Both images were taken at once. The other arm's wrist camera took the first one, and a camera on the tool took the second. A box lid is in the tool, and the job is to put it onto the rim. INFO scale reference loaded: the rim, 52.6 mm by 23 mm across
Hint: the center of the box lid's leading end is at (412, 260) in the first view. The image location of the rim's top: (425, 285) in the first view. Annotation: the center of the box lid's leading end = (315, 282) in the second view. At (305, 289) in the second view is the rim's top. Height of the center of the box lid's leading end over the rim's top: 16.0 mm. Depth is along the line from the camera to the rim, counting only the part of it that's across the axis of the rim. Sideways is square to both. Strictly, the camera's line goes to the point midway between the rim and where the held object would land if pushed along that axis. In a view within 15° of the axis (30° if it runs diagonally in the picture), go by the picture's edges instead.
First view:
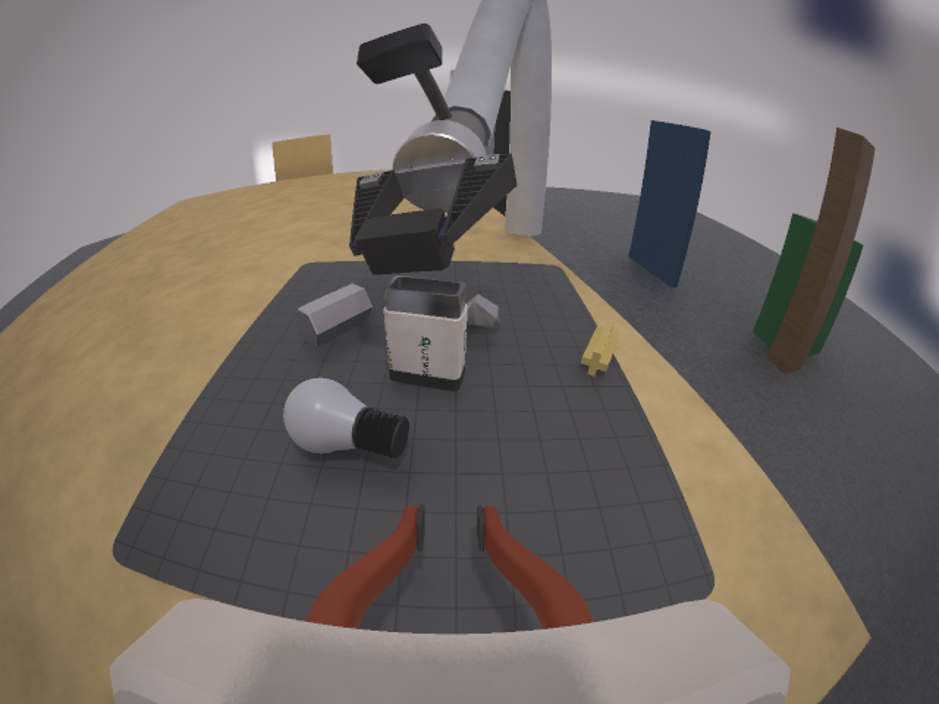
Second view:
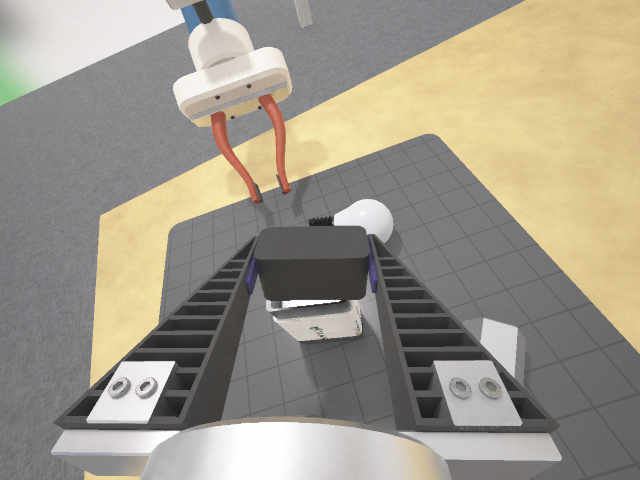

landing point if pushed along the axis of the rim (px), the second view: (321, 293)
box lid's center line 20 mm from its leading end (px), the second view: (313, 256)
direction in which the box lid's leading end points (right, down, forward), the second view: [0.04, 0.79, 0.61]
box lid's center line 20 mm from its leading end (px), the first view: (403, 236)

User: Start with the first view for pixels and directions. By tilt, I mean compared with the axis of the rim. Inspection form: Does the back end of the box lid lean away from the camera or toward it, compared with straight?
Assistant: The back end leans 14° toward the camera.

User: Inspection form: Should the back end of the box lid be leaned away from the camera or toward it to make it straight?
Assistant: The back end should be leaned 14° away from the camera.
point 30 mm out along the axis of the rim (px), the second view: (291, 267)

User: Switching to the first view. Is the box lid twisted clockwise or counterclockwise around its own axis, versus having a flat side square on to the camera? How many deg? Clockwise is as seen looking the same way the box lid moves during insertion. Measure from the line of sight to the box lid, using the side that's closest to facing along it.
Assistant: 28 degrees clockwise
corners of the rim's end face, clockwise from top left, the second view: (268, 278), (345, 268), (348, 302), (265, 312)

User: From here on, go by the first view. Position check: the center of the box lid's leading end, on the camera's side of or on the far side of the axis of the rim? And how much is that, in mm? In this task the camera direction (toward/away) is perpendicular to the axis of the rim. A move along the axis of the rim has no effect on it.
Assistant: 6.5 mm to the far side

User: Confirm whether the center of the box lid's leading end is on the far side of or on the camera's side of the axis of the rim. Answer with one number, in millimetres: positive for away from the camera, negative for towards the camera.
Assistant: 6.5
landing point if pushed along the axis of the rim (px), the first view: (413, 281)
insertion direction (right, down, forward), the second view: [0.23, 0.55, 0.80]

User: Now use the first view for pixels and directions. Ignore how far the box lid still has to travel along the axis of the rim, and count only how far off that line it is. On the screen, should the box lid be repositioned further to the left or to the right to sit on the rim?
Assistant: It should be repositioned further to the right.

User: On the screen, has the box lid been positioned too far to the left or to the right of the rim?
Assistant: It has been positioned too far to the left.

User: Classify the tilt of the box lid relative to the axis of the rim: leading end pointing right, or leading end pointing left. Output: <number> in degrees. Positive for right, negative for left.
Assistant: 16

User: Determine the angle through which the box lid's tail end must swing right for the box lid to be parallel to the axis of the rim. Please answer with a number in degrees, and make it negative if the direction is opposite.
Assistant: 16

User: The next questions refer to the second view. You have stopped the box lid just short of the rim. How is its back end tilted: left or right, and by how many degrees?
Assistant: Right, 18°
